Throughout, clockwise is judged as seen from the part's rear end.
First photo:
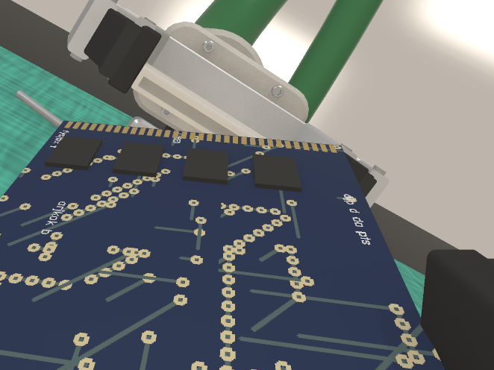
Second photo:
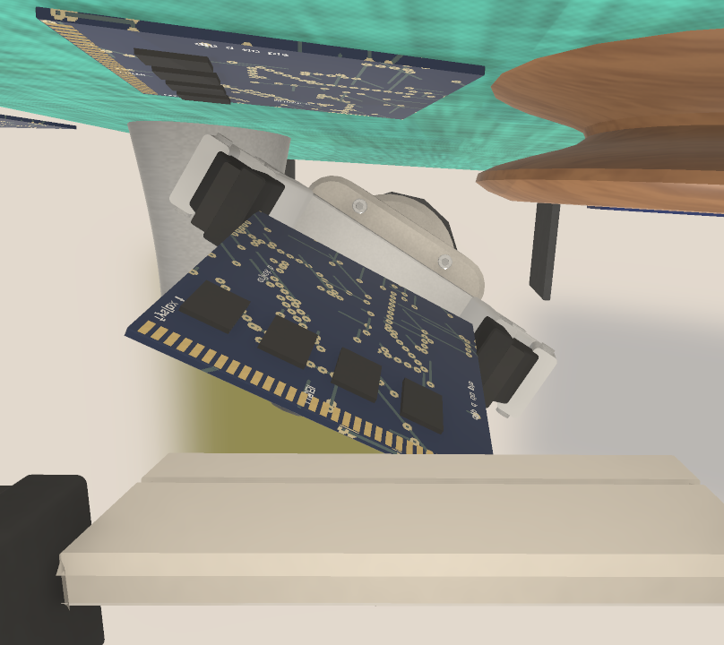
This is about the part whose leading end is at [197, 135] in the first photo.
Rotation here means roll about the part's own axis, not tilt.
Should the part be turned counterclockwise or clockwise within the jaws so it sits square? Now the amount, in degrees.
counterclockwise, 2°
